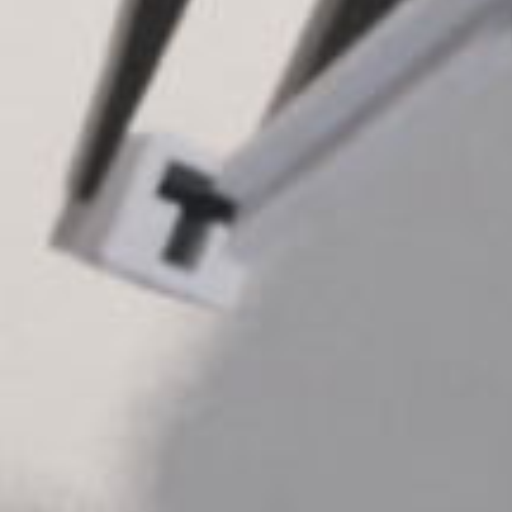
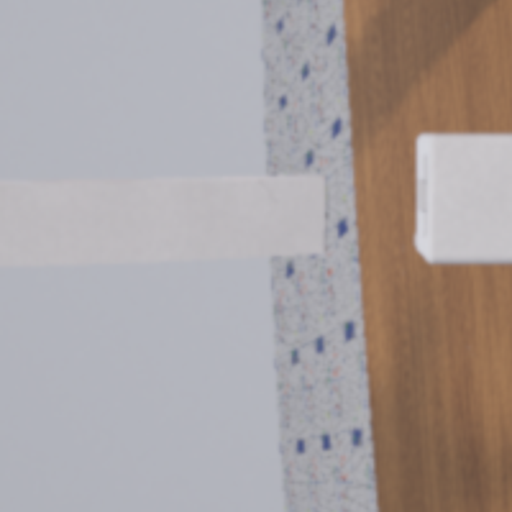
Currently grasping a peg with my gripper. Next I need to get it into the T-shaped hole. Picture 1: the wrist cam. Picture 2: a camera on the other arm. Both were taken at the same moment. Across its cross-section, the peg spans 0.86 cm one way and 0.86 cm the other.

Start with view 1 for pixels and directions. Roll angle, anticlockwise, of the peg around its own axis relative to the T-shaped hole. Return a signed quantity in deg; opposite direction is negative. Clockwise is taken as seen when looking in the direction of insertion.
-5

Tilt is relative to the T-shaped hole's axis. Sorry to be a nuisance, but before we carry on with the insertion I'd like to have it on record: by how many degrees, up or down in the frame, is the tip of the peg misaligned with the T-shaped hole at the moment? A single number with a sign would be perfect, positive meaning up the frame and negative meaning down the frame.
-18°

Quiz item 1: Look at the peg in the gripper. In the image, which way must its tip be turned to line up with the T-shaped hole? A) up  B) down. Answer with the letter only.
A

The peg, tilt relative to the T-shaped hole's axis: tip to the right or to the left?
Left

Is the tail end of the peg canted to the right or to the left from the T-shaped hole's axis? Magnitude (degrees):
Right, 9°
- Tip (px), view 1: (246, 222)
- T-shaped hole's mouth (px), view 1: (195, 221)
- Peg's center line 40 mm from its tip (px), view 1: (447, 62)
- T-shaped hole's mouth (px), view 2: (422, 196)
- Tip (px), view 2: (314, 210)
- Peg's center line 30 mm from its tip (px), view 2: (54, 218)
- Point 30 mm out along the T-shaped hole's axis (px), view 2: (167, 192)
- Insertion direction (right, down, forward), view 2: [0.99, 0.02, 0.10]
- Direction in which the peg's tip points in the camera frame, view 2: [0.90, 0.01, 0.44]
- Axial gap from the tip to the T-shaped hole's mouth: 13 mm
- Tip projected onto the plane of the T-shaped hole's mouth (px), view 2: (423, 211)
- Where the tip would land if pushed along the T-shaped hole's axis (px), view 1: (215, 219)

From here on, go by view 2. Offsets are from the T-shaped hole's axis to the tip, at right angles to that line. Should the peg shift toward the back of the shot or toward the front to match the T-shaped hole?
Toward the back

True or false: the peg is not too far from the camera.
True

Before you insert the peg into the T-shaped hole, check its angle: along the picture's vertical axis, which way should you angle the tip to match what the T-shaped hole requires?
Down

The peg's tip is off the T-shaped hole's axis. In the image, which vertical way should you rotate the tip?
Down
